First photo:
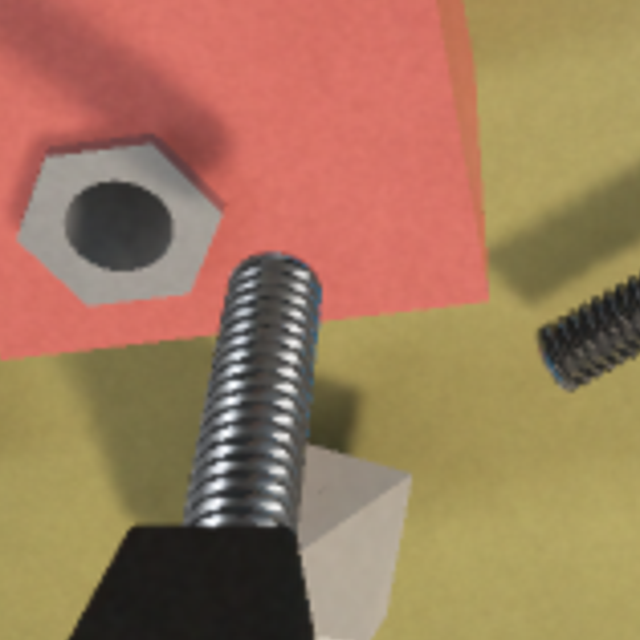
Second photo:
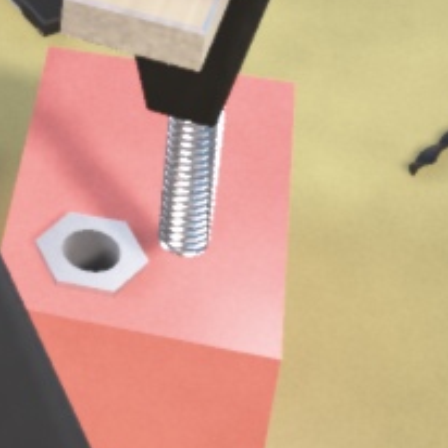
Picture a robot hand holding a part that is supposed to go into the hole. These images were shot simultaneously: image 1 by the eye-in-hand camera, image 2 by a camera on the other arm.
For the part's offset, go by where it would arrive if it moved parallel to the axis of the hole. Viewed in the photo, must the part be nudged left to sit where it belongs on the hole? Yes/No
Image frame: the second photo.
Yes

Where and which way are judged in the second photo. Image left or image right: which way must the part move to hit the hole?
Image left

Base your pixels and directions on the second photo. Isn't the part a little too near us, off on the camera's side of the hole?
Yes

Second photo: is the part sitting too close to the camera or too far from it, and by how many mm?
too close to the camera, 2.3 mm

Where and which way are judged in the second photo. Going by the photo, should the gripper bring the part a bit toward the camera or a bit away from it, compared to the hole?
A bit away from the camera, 2.3 mm.
